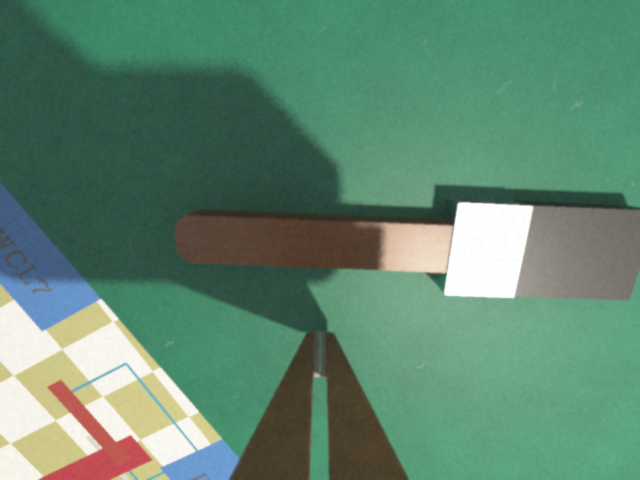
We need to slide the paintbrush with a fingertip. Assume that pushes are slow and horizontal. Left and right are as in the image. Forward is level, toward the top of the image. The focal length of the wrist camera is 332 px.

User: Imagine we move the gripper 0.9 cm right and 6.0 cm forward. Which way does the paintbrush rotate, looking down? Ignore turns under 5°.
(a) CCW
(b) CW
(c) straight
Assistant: b

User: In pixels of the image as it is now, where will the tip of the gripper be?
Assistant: [344, 193]

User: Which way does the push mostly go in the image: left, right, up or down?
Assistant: up

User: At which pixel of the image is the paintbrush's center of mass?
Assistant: [437, 245]

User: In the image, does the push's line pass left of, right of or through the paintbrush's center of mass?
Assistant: Left of it
